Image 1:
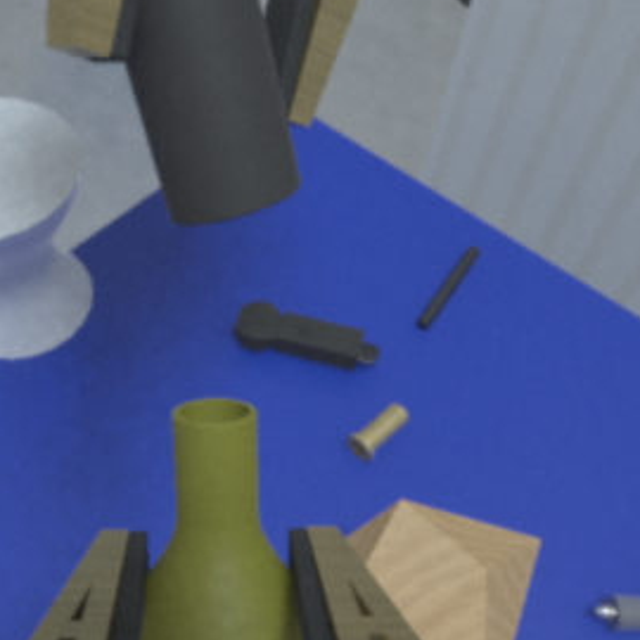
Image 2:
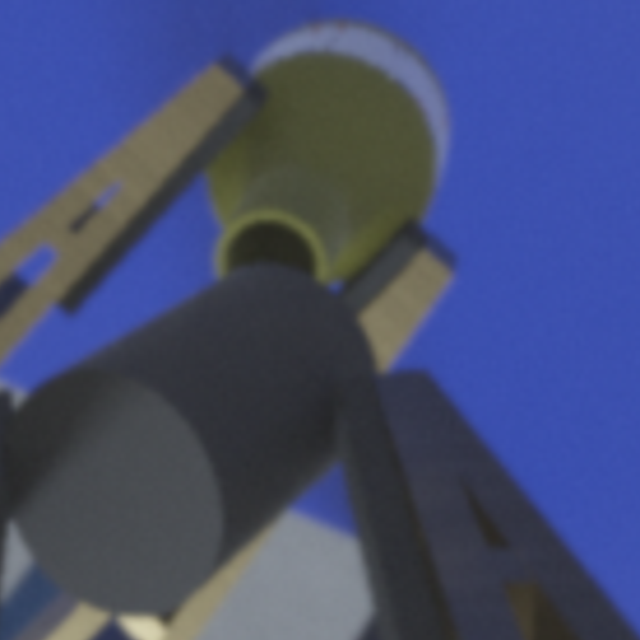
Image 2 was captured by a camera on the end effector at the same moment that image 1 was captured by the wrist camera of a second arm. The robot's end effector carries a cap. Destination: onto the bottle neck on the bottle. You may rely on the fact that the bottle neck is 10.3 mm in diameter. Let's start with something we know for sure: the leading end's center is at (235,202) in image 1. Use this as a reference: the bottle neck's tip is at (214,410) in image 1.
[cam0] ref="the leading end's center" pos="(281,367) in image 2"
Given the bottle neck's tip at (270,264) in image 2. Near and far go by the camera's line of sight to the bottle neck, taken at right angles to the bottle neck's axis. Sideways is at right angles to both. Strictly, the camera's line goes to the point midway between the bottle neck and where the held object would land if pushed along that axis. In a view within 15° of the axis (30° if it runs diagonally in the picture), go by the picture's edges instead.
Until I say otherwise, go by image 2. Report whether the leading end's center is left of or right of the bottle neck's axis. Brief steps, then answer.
Leading end at (281,367), bottle neck at (270,264)
Gap along the axis ≈ 24.1 mm
Pushed straight on, it lands at (326,258)
Its miss has a component of 48.3 px right
Scale that way ≈ 11.51 px/mm
Offset = 48.3 / 11.51 = 4.2 mm
Final answer: right
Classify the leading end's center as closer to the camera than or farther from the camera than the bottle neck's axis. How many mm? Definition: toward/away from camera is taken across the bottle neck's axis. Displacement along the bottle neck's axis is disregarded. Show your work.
Image 2: leading end at (281,367), bottle neck at (270,264)
Image 1: leading end at (235,202), bottle neck at (214,410)
Let g be the gap along the axis, d the offset away from image 2's camera, and s the offset to the right in image 2
s ≈ 4.2 mm
In image 2 it looks 6.3 mm out along the axis: 0.38 g + 0.93 d - 0.03 s = 6.3
In image 1 it looks 24.1 mm out along the axis: 0.95 g - 0.31 d + 0.1 s = 24.1
Solving: g = 24.0 mm, d = -2.9 mm
Final answer: 2.9 mm closer
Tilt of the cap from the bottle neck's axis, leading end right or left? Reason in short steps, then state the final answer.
Leading end at (281,367)
20 mm back along its center line: (149,463)
If it were straight, that would be at (228,494)
The difference has a component of 85.0 px left
At about 16.07 px/mm, that's 85.0 / 16.07 = 5.3 mm
Its back end leans asin(5.3 / 20) = 15° that way, so its leading end points right
Final answer: right
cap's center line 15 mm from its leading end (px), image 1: (201,71)
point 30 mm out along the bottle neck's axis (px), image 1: (207,152)
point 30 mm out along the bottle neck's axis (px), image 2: (198,406)
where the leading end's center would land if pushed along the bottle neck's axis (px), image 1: (239,400)
